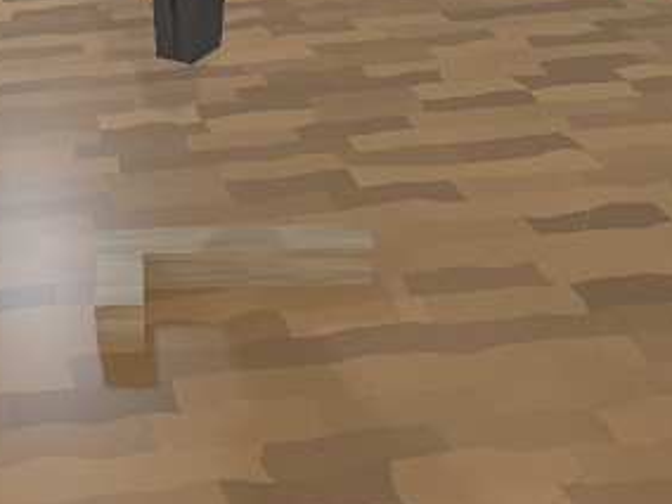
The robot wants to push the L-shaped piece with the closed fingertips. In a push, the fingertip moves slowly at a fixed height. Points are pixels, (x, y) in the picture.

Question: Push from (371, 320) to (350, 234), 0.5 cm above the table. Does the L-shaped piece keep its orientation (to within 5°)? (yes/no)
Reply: no
